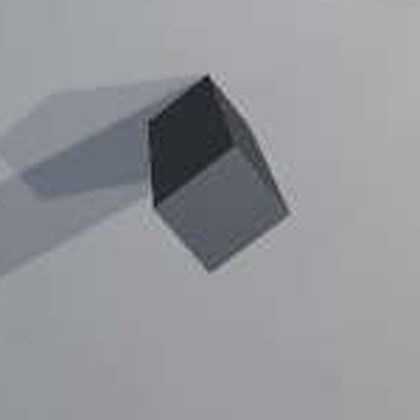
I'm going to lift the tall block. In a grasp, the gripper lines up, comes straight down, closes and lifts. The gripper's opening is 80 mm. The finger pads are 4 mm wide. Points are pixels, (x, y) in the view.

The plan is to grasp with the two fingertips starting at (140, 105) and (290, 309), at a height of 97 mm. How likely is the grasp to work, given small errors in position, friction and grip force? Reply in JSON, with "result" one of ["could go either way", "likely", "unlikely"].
{"result": "could go either way"}
